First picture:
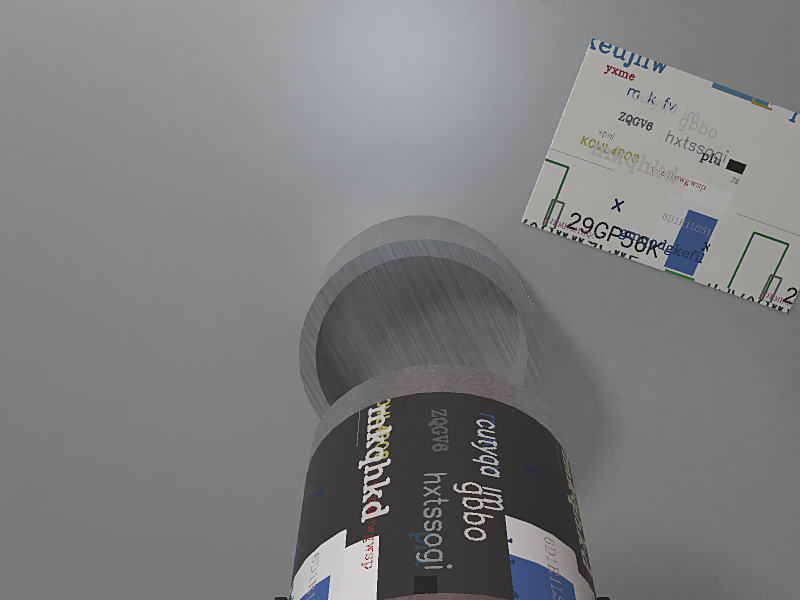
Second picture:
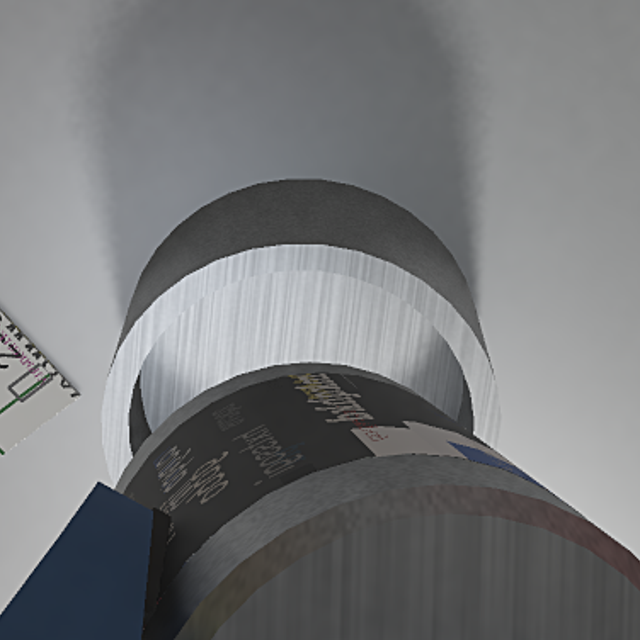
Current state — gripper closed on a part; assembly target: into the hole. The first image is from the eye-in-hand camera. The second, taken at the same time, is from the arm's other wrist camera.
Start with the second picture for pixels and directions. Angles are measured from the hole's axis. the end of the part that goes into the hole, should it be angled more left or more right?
right

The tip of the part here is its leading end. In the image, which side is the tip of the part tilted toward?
Left

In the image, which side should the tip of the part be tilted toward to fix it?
Right

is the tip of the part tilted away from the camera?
yes

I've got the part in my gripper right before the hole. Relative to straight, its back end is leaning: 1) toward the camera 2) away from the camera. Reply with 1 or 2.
1

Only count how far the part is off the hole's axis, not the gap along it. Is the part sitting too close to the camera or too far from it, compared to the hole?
Too close

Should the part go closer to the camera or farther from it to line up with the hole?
Farther
